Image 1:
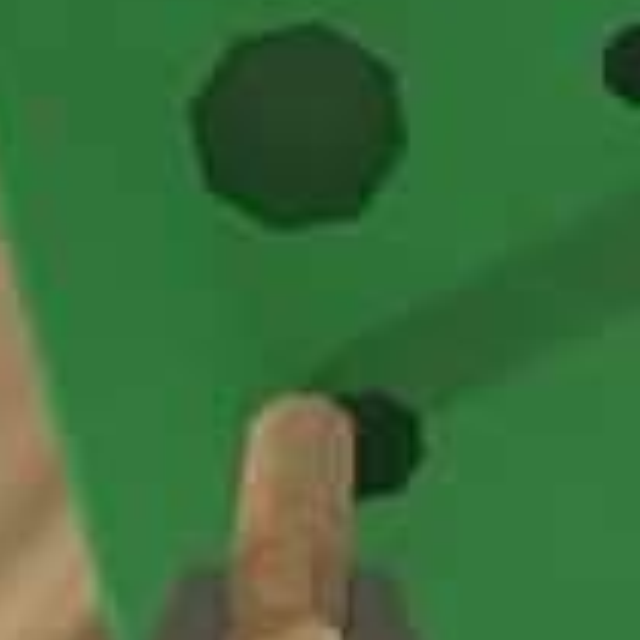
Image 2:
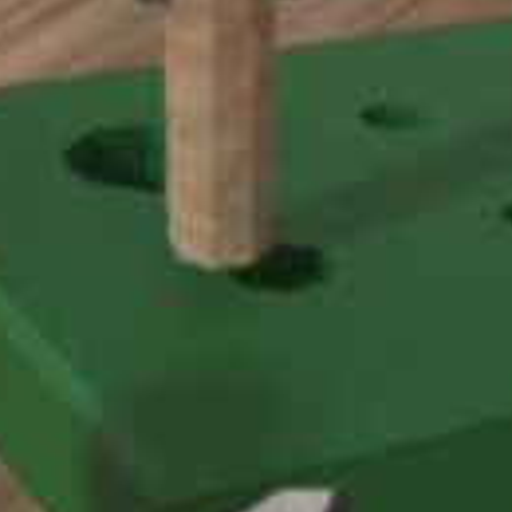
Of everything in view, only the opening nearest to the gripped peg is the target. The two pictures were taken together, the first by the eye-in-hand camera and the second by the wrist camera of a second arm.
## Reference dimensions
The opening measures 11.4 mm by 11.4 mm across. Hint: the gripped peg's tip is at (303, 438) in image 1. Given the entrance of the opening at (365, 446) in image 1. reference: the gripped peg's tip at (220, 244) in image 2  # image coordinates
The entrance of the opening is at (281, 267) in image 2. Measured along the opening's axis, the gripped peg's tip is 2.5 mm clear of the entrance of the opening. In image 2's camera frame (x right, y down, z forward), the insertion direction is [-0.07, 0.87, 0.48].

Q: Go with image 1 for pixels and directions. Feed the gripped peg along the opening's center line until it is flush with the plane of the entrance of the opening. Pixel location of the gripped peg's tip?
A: (303, 429)
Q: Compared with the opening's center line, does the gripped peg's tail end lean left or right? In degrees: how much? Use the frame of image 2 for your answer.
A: 0 degrees
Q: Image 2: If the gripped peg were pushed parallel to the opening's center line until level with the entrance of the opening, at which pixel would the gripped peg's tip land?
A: (220, 265)
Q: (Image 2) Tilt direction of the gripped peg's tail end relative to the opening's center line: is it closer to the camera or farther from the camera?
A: Closer
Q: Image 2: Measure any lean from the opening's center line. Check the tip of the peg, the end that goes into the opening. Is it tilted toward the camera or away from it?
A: Away from it
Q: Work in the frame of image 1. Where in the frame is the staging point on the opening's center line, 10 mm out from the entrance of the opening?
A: (368, 484)
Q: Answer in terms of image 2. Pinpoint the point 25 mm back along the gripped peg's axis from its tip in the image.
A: (219, 25)
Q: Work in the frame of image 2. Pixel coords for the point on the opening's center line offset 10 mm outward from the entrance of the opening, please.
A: (283, 179)
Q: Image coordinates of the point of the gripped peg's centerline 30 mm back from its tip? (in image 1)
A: (288, 603)
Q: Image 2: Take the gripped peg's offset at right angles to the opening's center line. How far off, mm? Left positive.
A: 6.4 mm
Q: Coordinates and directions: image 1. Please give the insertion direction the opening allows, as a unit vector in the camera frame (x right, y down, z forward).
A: [0.00, -0.45, 0.89]
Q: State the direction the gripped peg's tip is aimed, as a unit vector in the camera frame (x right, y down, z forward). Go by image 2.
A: [-0.08, 0.81, 0.58]
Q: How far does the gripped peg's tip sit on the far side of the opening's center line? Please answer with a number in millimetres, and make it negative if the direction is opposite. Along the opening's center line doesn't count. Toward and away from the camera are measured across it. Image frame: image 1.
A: -1.9
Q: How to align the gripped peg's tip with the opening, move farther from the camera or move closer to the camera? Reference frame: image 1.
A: Farther
